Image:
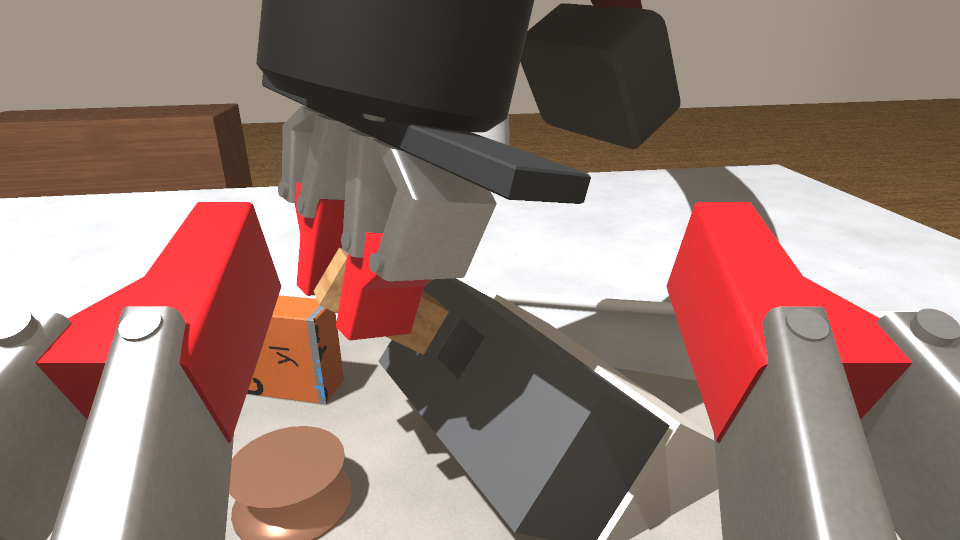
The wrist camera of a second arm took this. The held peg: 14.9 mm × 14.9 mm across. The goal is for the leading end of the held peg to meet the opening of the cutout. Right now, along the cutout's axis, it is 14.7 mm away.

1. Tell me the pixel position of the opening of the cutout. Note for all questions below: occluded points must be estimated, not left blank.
[458, 347]
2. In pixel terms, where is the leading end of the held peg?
[429, 325]
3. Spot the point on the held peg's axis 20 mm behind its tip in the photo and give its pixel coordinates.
[373, 297]
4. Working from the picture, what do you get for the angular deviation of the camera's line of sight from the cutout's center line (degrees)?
51
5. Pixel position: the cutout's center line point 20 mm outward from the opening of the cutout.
[412, 325]
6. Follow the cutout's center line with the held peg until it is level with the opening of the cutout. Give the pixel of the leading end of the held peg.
[462, 340]
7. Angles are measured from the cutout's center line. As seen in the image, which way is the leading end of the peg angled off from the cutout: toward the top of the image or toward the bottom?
bottom
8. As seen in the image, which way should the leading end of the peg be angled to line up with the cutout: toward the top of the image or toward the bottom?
top
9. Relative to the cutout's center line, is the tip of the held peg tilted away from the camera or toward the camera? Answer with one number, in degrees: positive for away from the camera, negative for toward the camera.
-12
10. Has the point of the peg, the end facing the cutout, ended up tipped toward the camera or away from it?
Toward the camera
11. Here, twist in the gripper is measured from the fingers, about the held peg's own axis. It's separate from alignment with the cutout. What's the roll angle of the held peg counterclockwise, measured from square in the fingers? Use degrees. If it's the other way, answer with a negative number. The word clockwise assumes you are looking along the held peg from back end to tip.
0
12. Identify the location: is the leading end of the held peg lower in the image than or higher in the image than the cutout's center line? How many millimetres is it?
2 mm higher
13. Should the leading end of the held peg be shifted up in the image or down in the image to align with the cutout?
Down
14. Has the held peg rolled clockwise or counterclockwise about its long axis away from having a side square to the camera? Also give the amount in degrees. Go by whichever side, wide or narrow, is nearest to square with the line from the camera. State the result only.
9° clockwise
